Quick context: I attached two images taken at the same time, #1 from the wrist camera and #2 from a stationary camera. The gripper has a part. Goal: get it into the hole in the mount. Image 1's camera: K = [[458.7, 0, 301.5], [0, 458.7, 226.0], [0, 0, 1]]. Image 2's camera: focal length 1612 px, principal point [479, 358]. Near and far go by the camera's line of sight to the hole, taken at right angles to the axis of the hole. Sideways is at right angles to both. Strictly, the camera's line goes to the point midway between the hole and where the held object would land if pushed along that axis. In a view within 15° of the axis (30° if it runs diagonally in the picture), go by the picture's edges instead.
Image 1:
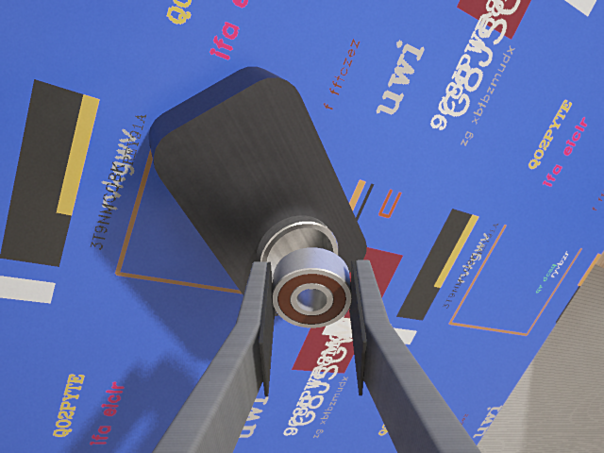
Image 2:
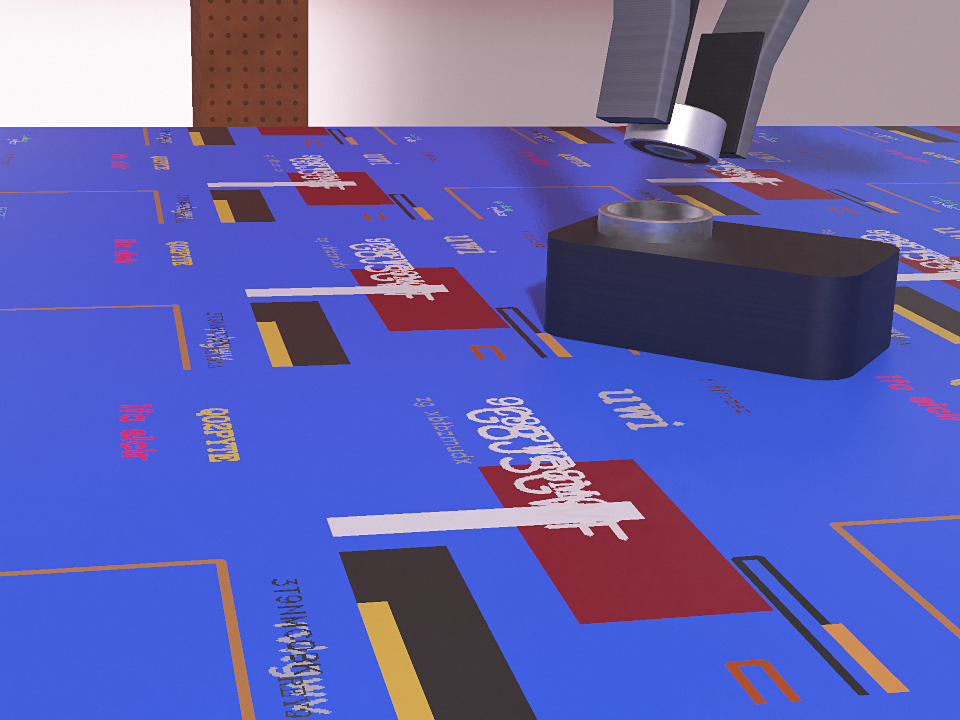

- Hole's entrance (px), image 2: [655, 210]
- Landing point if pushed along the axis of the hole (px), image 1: [295, 255]
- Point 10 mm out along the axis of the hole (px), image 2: [658, 167]
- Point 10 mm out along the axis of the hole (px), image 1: [311, 276]
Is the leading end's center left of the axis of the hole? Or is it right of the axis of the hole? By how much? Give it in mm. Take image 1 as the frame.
0.4 mm left
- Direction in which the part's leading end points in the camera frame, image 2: [-0.24, 0.97, -0.03]
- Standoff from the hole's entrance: 13.8 mm
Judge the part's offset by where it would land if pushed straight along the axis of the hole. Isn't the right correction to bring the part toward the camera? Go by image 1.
No
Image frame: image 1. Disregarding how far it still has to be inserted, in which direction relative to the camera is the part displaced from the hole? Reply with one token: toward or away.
toward
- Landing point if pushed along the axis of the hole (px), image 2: [666, 211]
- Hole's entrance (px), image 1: [300, 260]
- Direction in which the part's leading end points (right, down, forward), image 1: [0.01, -0.56, 0.83]
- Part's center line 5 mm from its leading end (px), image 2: [675, 131]
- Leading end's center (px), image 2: [670, 152]
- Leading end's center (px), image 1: [311, 278]
